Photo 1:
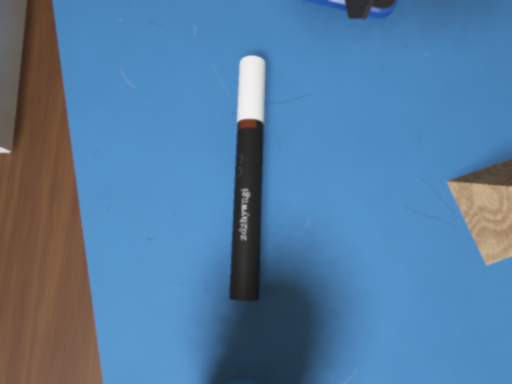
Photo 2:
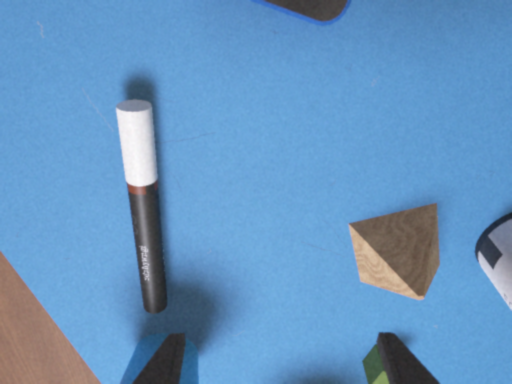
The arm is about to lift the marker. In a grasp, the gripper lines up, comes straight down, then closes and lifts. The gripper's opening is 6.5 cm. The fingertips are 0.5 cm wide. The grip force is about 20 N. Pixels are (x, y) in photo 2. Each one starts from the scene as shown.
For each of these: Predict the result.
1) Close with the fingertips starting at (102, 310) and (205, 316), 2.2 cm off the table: The fingers miss it, and close on air.
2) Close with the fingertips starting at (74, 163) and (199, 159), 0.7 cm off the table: It's held firmly, and lifts cleanly.
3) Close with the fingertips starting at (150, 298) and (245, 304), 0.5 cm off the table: A finger hits the marker on the way in.
